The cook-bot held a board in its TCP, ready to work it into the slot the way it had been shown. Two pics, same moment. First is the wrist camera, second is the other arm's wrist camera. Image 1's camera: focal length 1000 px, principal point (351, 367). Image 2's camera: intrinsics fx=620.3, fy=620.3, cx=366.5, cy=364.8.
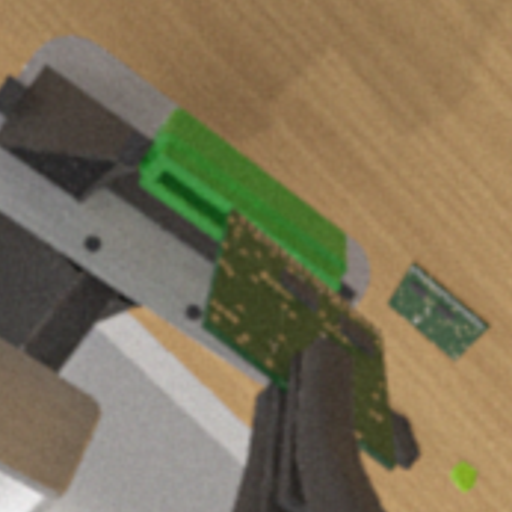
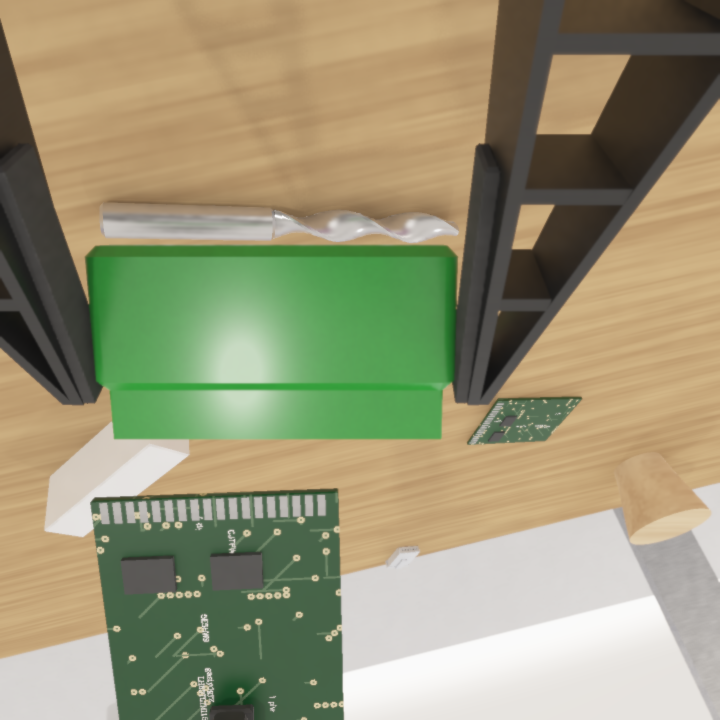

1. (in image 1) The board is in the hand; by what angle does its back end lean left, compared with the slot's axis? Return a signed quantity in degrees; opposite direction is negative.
0
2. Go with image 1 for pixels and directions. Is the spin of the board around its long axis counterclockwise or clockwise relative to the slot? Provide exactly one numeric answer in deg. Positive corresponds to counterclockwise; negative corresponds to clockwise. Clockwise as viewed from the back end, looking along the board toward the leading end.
-3
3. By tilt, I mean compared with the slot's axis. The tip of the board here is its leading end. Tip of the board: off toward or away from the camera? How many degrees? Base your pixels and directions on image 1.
Away, 2°
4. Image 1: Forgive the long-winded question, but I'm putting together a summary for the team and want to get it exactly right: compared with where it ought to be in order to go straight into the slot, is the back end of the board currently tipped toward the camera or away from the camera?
Toward
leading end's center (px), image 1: (307, 273)
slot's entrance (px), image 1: (243, 236)
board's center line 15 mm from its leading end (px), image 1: (305, 307)
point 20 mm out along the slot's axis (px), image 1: (234, 280)
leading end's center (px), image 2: (216, 494)
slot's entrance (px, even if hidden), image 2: (281, 430)
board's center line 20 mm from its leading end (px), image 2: (225, 604)
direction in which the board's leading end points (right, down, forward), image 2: [-0.01, -0.97, -0.25]
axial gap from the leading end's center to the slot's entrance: 12.9 mm
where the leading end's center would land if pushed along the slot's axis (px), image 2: (212, 416)
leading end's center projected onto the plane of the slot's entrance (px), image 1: (309, 245)
